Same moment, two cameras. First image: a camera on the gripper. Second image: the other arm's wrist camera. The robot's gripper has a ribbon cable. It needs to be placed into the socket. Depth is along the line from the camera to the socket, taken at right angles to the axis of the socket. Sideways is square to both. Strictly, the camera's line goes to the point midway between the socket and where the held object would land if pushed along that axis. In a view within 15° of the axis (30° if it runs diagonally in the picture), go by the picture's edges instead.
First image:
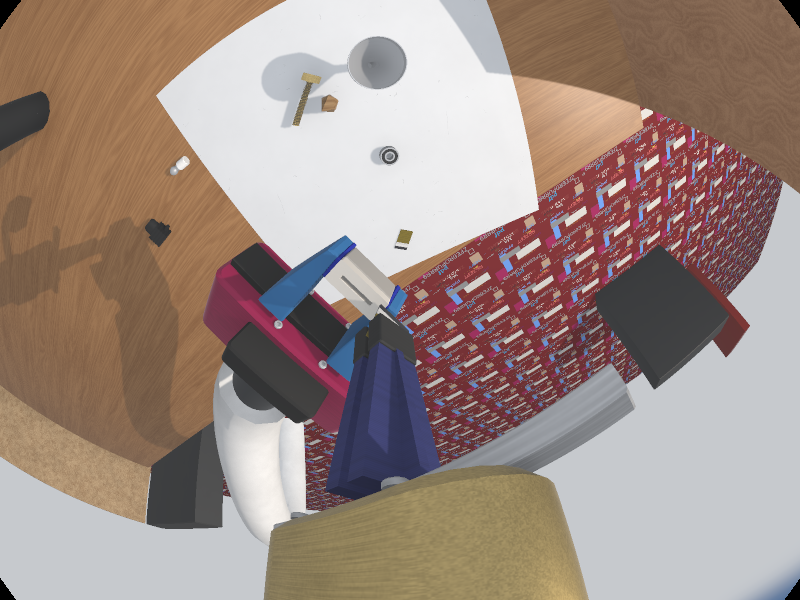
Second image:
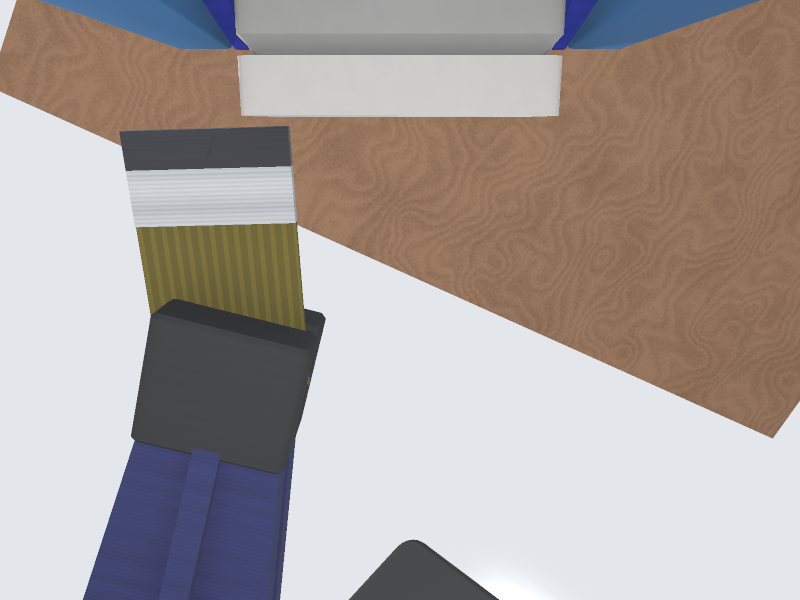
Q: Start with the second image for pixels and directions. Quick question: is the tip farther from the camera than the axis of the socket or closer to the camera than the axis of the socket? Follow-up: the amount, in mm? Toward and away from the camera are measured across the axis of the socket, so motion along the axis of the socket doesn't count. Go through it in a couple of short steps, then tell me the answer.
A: The second image: tip at x=204, y=128, socket at x=400, y=116
The first image: tip at x=394, y=318, socket at x=356, y=290
Let g be the gap along the axis, d the offset away from the second image's camera, and s the offset to the right in the second image
s ≈ -19.3 mm
In the second image it looks 1.2 mm out along the axis: 1.0 g + 0.01 d = 1.2
In the first image it looks 0.3 mm out along the axis: 0.45 g - 0.85 d - 0.27 s = 0.3
Solving: g = 1.1 mm, d = 6.4 mm
Answer: Farther, 6.4 mm
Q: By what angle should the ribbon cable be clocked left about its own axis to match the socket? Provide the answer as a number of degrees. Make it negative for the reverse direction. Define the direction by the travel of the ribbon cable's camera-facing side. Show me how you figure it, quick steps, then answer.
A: Across its tip, its midline runs from x=121, y=131 to x=288, y=126
Matched to the socket, that would run from x=121, y=131 to x=288, y=126
So it's rolled about 0°
Answer: 0
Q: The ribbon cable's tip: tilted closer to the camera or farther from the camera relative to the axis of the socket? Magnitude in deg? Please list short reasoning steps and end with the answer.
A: If it were straight, the ribbon cable would be seen about 91° from end-on
It's seen about 94° from end-on
Its back end leans 94 - 91 = 3° farther from the camera, so its tip points closer to the camera
Answer: Closer, 3 degrees
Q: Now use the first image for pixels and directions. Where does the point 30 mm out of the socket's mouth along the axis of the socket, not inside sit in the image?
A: x=334, y=322
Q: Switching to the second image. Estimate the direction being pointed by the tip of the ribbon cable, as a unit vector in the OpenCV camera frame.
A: [-0.03, -0.94, -0.33]
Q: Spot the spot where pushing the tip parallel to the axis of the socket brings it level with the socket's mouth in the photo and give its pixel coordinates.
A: x=203, y=116
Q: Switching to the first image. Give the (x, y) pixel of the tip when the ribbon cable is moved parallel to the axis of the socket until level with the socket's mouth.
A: x=394, y=317
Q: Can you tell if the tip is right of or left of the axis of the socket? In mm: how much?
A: Right, 20.2 mm
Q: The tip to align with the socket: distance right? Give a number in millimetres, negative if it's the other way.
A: -20.2
